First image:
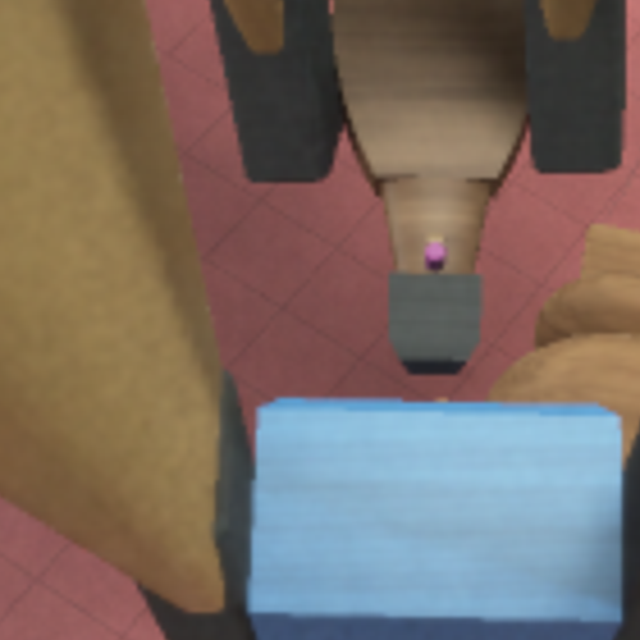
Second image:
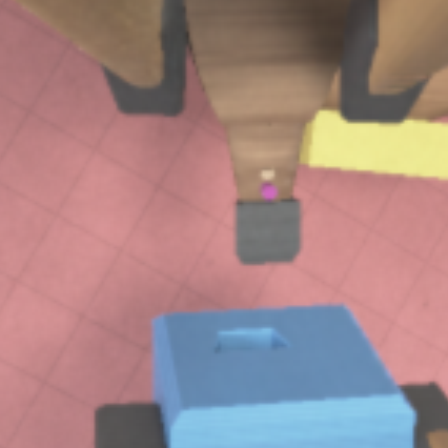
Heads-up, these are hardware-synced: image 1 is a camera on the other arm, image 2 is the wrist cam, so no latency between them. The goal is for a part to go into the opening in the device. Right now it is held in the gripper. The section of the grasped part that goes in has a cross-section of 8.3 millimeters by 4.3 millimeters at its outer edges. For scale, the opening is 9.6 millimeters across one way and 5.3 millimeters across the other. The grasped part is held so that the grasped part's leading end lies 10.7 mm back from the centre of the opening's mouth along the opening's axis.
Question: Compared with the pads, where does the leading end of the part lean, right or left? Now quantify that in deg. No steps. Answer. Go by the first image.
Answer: 2° right

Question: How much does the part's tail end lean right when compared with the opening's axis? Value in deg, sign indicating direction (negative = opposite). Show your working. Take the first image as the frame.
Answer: Leading end at [433, 367]
30 mm back along its center line: [437, 69]
If it were straight, that would be at [439, 69]
The difference has a component of 2.3 px left
At about 10.68 px/mm, that's 2.3 / 10.68 = 0.2 mm
Its tail end leans asin(0.2 / 30) = 0° that way
So: 0
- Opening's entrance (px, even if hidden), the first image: [409, 480]
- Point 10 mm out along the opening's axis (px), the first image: [411, 374]
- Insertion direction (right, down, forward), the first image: [-0.02, 0.98, -0.22]
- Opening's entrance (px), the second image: [249, 339]
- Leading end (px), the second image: [265, 259]
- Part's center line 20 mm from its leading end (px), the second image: [265, 102]
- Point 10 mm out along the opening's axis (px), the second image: [249, 265]
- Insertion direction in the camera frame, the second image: [-0.01, 0.97, 0.23]
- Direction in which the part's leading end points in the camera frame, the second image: [0.00, 0.97, 0.23]
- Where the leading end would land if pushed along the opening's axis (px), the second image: [264, 339]
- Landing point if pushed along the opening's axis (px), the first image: [431, 480]
